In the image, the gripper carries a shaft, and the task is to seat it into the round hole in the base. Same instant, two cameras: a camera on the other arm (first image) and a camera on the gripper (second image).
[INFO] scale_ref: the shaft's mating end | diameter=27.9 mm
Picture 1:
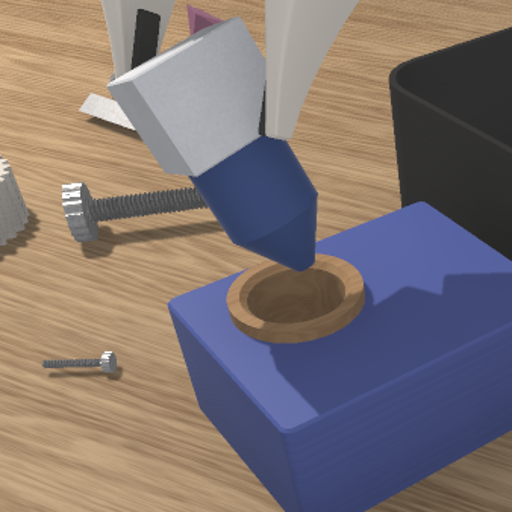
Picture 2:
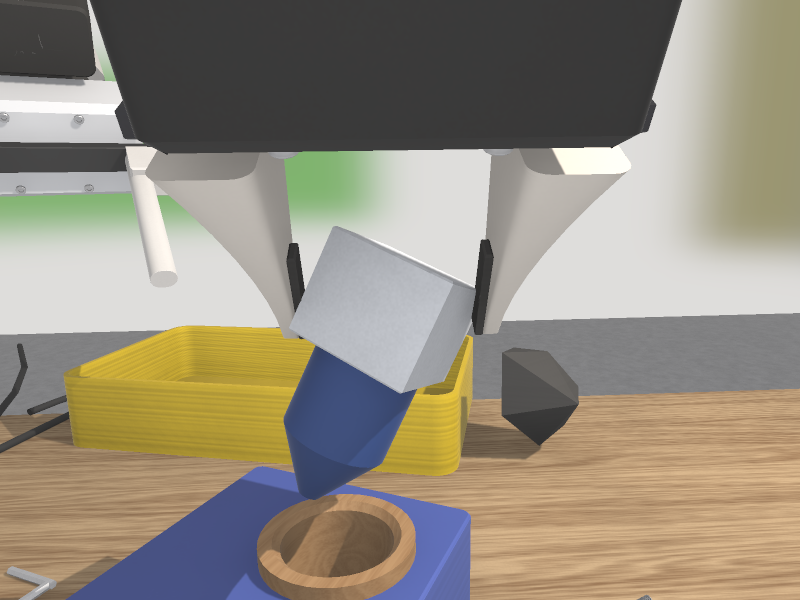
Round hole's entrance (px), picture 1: (295, 290)
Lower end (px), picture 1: (306, 266)
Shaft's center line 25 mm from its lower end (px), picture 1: (258, 191)
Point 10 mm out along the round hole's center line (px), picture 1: (289, 262)
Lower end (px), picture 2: (308, 492)
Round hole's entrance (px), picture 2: (337, 534)
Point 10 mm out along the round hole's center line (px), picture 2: (335, 500)
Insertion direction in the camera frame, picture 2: [0.02, 0.98, 0.21]
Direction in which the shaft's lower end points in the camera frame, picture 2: [-0.42, 0.90, 0.13]
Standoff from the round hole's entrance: 11 mm
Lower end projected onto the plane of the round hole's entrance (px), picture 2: (310, 532)
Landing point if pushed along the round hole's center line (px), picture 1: (312, 298)
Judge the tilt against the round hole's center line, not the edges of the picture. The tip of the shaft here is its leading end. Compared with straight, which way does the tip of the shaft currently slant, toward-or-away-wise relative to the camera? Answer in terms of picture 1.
Toward the camera
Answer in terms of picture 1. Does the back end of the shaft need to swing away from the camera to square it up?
No
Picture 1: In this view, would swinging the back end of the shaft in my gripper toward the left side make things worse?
Yes
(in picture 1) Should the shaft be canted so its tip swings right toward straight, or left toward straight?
Left
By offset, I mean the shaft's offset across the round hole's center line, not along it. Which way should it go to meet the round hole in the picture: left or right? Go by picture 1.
Left
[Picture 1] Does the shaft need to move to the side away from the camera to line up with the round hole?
Yes
